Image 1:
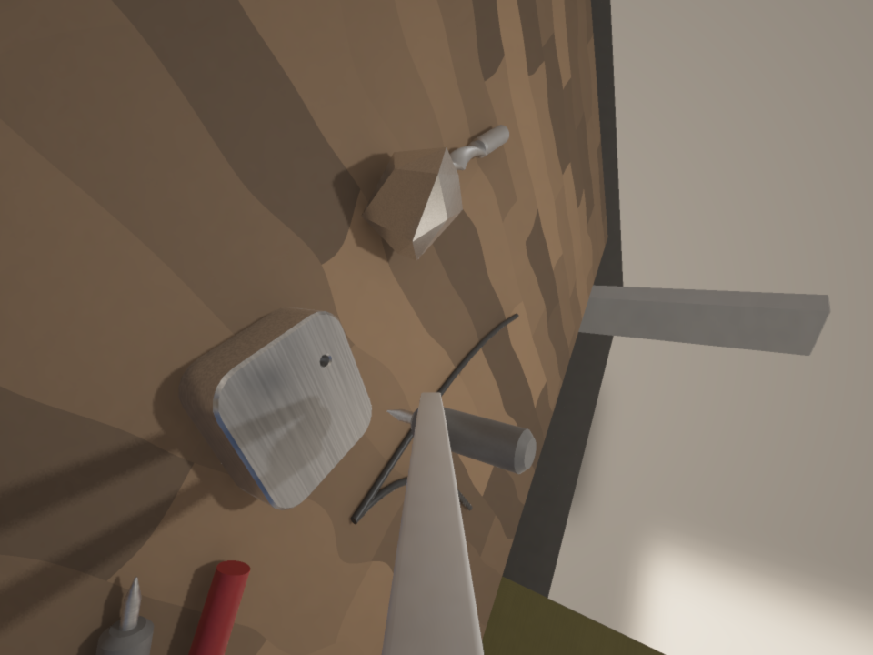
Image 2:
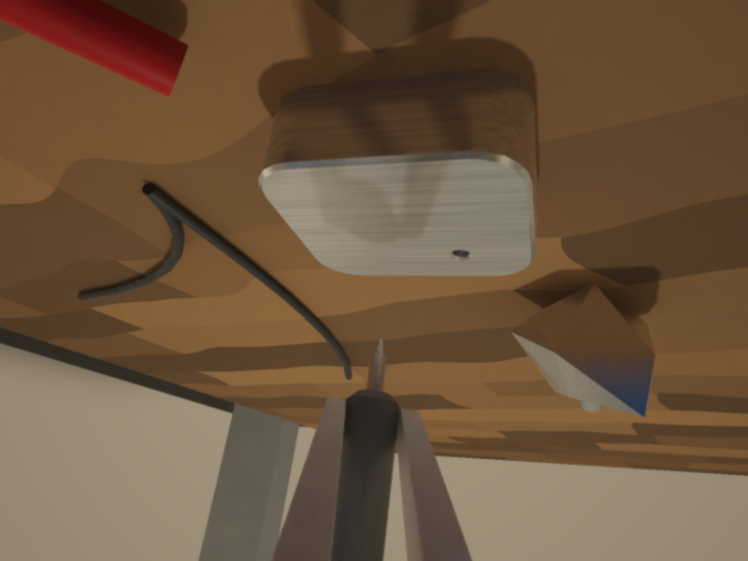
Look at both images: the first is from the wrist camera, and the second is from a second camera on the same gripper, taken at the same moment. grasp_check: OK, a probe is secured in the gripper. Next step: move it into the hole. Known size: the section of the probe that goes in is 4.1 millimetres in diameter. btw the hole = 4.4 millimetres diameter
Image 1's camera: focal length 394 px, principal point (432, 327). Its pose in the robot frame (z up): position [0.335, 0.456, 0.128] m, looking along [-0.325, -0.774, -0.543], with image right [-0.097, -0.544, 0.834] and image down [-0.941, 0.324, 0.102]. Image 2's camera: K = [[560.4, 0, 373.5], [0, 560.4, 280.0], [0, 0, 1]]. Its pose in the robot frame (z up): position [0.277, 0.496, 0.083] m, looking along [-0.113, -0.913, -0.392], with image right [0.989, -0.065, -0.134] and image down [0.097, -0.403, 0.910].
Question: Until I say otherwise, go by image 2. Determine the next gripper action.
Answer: Shift the probe 16.9 mm to the right and 4.5 mm toward the viewer. Then slide it straight in.
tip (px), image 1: (387, 410)
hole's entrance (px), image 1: (325, 361)
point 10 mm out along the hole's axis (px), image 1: (345, 365)
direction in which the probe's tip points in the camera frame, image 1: [-0.81, -0.10, 0.57]
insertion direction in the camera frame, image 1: [-0.83, -0.10, 0.54]
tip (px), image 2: (381, 339)
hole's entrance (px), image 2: (460, 255)
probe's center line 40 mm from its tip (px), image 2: (358, 519)
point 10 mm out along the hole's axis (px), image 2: (457, 292)
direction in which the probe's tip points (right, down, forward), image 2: [0.13, -0.90, 0.42]
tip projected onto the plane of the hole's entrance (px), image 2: (392, 256)
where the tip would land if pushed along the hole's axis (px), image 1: (342, 398)

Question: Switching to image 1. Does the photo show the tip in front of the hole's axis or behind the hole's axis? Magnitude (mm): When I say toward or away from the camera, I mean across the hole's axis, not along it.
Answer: behind, 13.2 mm
